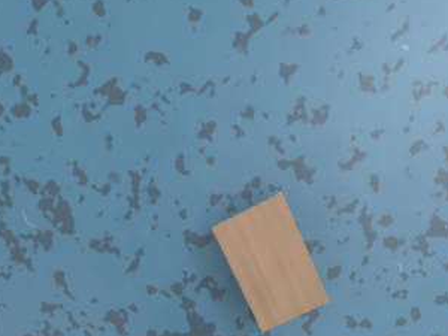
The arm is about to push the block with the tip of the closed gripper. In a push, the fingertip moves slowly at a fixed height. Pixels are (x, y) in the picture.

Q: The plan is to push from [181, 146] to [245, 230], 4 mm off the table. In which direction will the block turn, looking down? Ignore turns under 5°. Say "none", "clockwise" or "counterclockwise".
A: none
